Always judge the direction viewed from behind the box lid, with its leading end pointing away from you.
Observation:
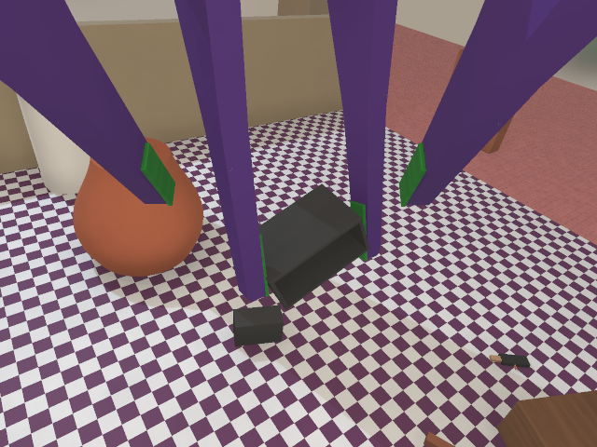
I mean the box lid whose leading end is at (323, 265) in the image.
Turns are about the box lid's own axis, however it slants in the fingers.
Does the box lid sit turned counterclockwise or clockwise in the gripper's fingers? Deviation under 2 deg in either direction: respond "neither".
clockwise
